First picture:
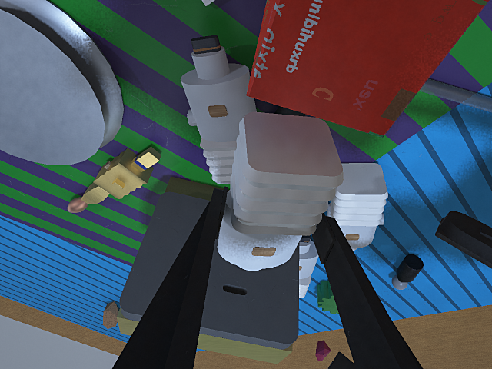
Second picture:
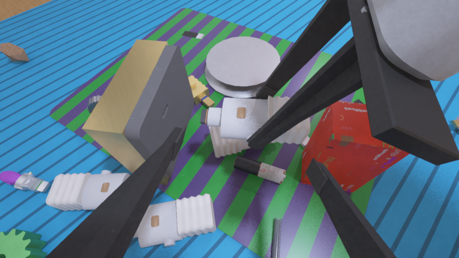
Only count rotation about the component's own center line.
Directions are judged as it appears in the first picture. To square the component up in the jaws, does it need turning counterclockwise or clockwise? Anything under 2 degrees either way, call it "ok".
clockwise

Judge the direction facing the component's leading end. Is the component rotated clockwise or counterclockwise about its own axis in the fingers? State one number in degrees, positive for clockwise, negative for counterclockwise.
10.0

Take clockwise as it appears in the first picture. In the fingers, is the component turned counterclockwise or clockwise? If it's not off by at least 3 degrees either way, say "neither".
counterclockwise
